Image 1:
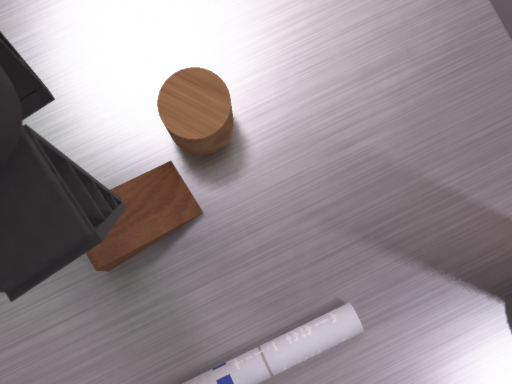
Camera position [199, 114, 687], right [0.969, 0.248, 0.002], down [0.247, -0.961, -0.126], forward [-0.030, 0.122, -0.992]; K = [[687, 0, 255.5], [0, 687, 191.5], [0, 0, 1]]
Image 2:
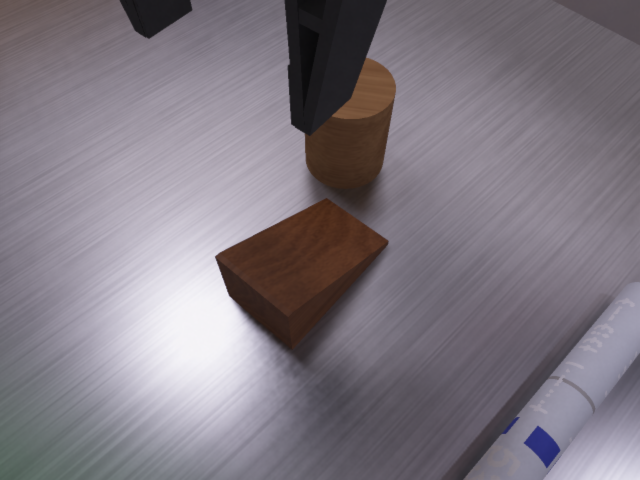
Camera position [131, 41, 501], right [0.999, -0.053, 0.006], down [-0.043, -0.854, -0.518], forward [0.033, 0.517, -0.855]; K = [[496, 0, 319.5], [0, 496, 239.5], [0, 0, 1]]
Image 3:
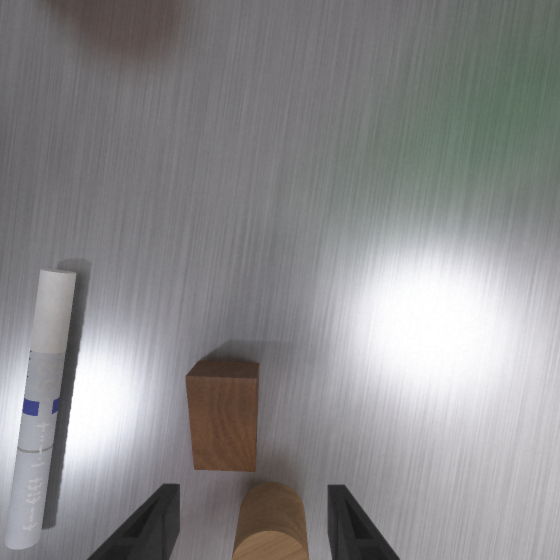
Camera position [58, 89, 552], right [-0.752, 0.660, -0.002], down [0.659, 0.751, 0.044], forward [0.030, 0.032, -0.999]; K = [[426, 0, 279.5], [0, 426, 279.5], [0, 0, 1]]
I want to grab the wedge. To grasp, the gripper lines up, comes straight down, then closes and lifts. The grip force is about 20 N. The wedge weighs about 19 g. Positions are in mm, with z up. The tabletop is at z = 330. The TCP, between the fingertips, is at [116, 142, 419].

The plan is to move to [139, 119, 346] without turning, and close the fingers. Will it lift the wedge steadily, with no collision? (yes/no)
no

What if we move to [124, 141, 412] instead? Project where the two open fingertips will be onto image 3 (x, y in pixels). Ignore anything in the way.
[166, 508] and [306, 509]
